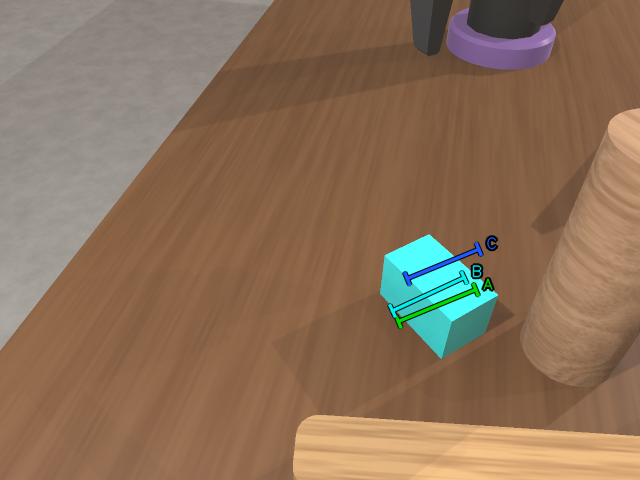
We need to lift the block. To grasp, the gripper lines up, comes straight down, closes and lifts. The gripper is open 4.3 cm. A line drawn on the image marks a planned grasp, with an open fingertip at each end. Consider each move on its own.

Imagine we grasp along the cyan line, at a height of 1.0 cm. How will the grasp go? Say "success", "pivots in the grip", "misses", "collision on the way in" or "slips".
success

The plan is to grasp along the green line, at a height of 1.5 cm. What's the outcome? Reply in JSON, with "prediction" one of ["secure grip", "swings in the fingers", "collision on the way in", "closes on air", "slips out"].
{"prediction": "secure grip"}
